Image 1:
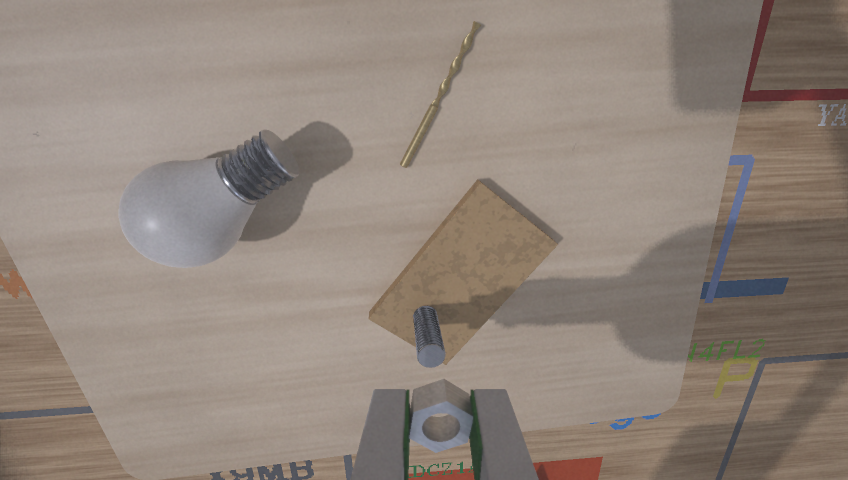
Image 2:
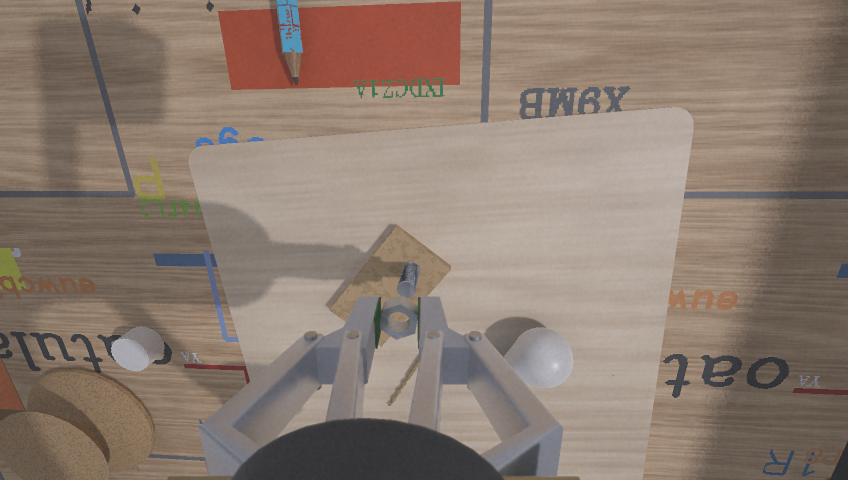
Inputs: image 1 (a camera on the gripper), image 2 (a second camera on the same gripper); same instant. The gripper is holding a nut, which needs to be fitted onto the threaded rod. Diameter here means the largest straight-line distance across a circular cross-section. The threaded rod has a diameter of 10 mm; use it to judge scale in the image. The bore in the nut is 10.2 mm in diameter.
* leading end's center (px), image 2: [400, 312]
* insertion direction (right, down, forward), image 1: [-0.08, -0.36, 0.93]
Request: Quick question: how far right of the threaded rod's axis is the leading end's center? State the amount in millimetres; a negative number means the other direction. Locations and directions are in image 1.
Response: 0.1
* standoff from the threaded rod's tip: 21.4 mm
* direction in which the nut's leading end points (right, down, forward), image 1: [-0.03, -0.37, 0.93]
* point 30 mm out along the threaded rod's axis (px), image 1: [442, 429]
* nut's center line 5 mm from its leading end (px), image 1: [440, 417]
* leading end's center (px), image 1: [438, 403]
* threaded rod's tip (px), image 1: [431, 356]
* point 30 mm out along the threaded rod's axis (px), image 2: [397, 321]
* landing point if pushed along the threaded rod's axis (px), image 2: [406, 291]
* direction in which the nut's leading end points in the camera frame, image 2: [0.03, -0.33, 0.94]
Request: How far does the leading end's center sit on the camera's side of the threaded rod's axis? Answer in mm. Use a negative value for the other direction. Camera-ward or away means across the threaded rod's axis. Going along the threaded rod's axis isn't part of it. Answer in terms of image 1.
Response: 0.6
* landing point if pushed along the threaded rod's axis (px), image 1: [431, 355]
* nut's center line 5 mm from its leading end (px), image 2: [399, 318]
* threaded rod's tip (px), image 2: [406, 290]
